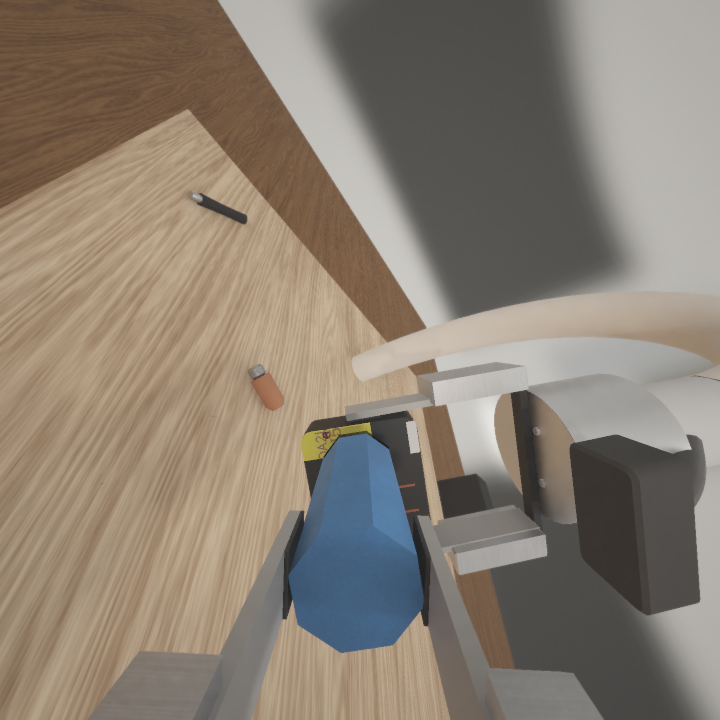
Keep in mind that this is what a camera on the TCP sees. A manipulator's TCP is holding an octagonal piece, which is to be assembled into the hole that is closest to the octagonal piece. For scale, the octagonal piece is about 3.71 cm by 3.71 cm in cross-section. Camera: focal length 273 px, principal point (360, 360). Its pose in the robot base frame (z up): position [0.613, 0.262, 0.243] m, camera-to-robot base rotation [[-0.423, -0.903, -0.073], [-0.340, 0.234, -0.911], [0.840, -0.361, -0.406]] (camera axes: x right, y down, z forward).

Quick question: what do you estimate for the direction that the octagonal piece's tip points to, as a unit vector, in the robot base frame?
[0.00, -0.93, -0.38]

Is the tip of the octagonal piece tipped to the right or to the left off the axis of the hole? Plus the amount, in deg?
0°

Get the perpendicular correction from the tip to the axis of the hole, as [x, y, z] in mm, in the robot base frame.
[0.0, 0.0, 0.0]

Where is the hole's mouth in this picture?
(358, 464)

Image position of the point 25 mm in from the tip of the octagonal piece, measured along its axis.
(357, 493)

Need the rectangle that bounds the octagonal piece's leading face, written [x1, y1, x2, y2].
[323, 434, 392, 500]

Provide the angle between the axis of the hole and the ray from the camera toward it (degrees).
26°

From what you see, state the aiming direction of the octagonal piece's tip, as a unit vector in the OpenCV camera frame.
[0.00, -0.08, 1.00]

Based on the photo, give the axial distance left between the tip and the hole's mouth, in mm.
4.0 mm

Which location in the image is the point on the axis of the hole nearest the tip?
(358, 467)

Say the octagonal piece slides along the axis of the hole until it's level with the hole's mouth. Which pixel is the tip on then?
(358, 464)
